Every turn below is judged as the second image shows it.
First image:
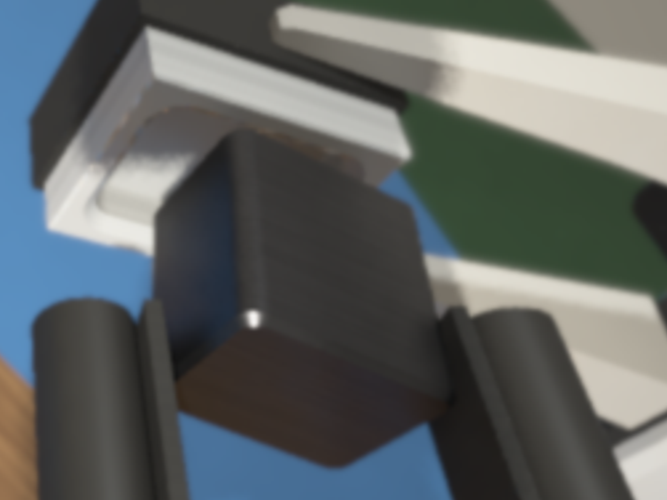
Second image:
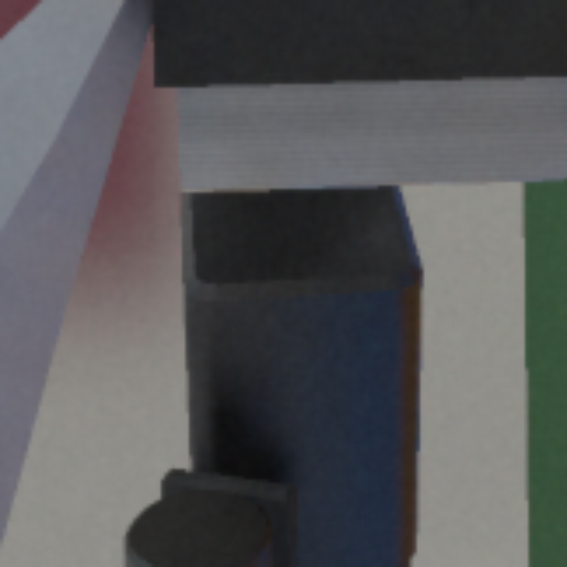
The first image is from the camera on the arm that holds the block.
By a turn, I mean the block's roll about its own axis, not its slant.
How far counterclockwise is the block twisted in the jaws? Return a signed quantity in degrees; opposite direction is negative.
22
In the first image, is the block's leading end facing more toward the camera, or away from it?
Away
